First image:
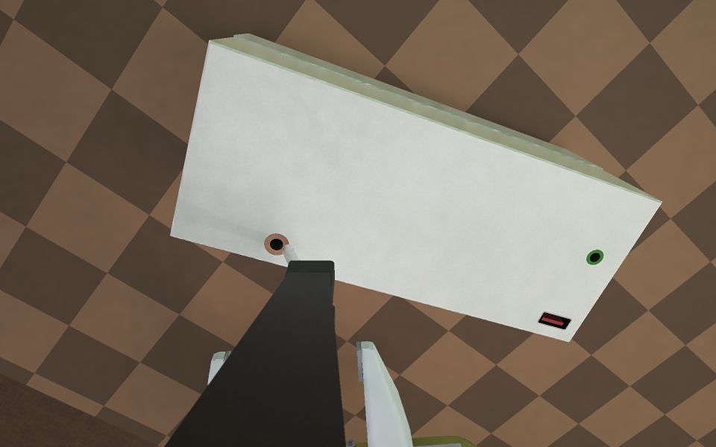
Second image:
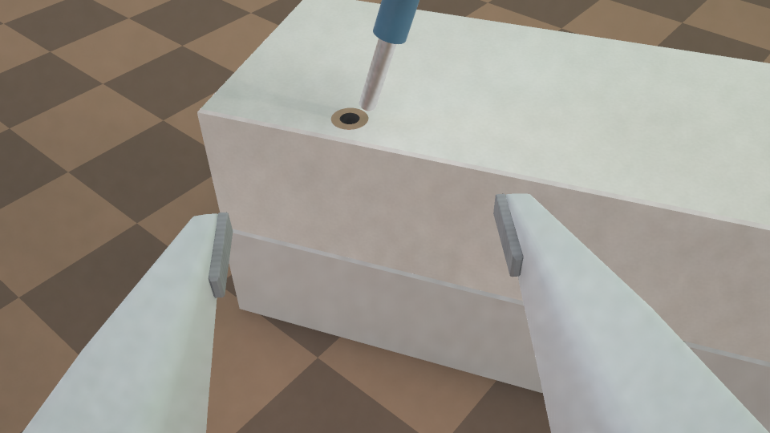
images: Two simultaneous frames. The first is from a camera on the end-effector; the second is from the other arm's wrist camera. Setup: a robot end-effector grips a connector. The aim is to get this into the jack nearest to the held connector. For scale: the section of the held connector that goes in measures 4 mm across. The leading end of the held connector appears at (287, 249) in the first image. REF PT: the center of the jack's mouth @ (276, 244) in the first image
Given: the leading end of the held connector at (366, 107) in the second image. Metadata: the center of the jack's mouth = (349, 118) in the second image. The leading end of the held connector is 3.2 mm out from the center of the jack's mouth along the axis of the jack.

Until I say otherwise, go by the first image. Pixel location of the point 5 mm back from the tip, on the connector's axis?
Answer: (290, 255)
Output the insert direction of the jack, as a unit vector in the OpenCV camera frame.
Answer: [-0.06, -0.41, 0.91]
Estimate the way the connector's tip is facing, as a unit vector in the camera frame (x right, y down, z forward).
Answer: [-0.34, -0.34, 0.87]
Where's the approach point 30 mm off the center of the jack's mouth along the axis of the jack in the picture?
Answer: (265, 292)
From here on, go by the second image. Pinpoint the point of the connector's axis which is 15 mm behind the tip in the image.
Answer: (385, 48)
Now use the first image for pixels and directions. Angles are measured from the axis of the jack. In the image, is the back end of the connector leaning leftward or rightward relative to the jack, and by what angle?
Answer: Rightward, 15°
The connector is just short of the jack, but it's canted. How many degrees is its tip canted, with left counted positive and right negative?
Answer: +15°
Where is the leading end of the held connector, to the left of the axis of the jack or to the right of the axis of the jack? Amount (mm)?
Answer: 3.9 mm right
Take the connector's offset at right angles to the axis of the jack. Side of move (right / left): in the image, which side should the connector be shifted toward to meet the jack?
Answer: Left
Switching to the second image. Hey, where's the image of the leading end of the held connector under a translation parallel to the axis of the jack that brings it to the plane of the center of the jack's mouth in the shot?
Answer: (367, 119)
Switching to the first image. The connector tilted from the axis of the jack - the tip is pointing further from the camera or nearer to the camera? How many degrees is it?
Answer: 7° further
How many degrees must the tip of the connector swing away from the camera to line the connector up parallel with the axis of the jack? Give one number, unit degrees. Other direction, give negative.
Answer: -7
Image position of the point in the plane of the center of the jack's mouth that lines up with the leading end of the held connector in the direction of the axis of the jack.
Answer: (288, 244)
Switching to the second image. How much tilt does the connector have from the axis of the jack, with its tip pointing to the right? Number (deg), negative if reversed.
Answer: -17
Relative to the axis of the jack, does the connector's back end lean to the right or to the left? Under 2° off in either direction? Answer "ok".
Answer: right
